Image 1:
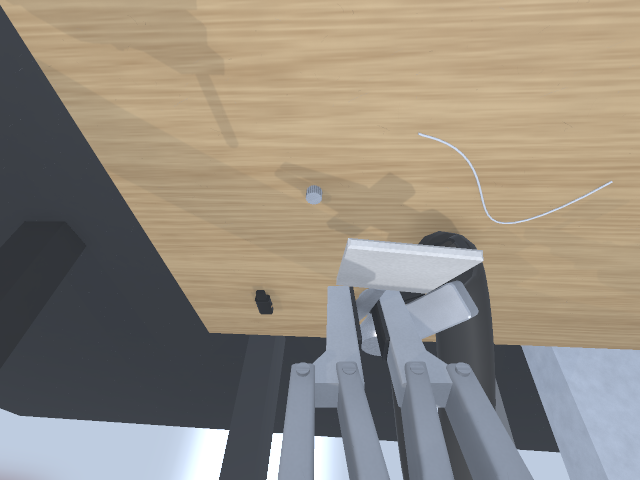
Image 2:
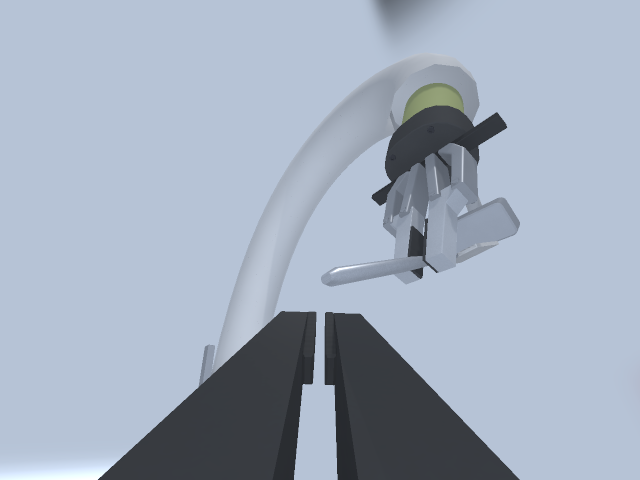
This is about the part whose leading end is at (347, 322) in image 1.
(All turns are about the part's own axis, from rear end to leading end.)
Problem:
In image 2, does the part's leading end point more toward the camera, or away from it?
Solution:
toward

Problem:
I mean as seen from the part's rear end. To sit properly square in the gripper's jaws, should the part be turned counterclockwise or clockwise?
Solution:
counterclockwise
